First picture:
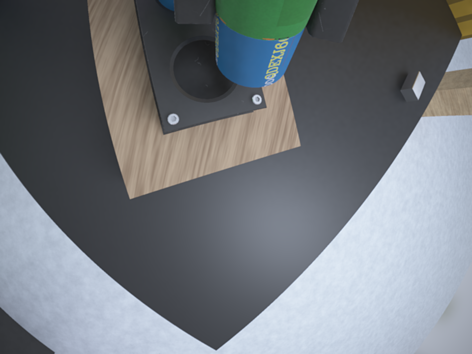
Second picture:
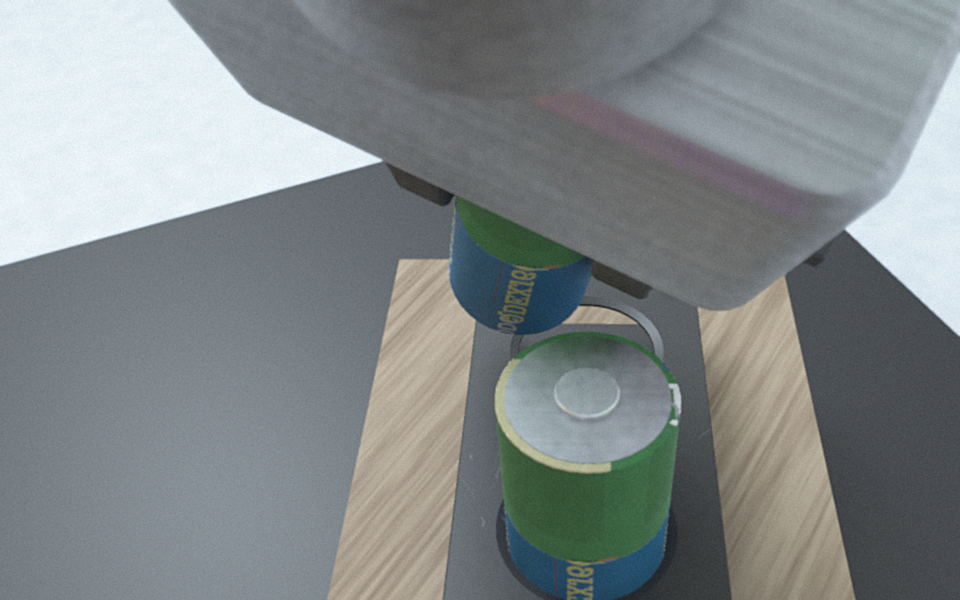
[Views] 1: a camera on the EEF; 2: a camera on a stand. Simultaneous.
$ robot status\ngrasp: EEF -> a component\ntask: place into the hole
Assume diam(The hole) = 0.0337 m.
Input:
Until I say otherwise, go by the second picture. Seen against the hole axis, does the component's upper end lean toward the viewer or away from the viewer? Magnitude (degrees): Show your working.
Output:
If it were straight, the component would be seen about 48° from end-on
It's seen about 29° from end-on
Its upper end leans 48 - 29 = 19° toward the viewer, so its tip points away from the viewer
Answer: 19 degrees toward

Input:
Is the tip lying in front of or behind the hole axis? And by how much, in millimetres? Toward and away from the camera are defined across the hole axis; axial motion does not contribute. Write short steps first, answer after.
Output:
The second picture: tip at [517, 272], hole at [585, 348]
The first picture: tip at [251, 57], hole at [205, 67]
Let g be the gap along the axis, d the offset away from the second picture's camera, and s the offset to the right in the second picture
s ≈ -15.9 mm
In the second picture it looks 17.8 mm out along the axis: 0.69 g + 0.73 d + 0.04 s = 17.8
In the first picture it looks 16.2 mm out along the axis: 0.37 g - 0.6 d - 0.71 s = 16.2
Solving: g = 21.4 mm, d = 5.0 mm
Answer: 5.0 mm behind
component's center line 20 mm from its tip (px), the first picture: [257, 29]
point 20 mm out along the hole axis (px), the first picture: [215, 54]
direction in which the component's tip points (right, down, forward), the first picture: [-0.06, 0.16, 0.99]
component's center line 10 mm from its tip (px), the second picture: [522, 251]
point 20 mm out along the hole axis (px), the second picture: [586, 289]
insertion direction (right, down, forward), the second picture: [0.08, 0.71, 0.70]
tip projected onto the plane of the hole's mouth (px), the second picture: [521, 335]
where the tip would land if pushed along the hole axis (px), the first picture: [236, 70]

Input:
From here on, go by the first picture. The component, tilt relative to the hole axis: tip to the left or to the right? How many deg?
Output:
15 degrees right

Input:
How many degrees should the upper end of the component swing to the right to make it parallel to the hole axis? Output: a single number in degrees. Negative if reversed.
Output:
15
